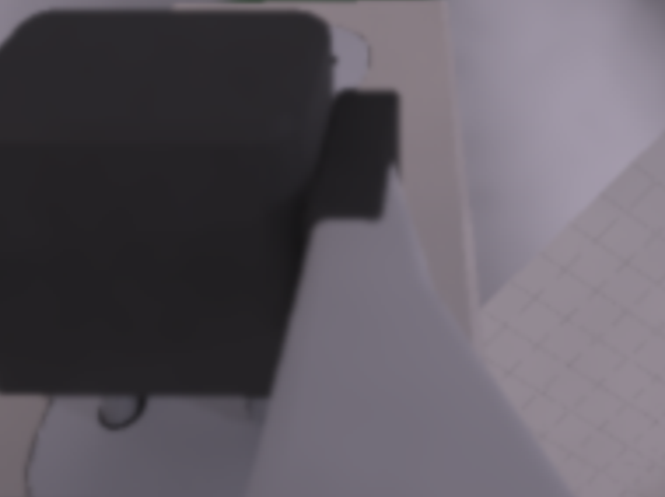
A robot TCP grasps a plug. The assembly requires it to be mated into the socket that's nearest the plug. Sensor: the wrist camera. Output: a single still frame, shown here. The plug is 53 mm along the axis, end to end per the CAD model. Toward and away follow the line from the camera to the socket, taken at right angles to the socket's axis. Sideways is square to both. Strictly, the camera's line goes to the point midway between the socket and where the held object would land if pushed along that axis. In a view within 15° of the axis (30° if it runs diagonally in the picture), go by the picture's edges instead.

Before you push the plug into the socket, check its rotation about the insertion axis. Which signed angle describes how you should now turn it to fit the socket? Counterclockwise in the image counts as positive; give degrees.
+5°

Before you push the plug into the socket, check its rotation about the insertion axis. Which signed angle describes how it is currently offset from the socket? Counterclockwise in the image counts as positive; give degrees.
-5°

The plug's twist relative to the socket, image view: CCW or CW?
CW

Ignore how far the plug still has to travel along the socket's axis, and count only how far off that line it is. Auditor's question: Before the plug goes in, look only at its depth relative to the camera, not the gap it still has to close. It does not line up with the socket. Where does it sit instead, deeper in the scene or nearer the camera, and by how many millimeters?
Nearer the camera, 1.4 mm

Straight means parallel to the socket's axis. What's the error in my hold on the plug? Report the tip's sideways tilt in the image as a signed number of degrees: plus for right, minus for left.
2°
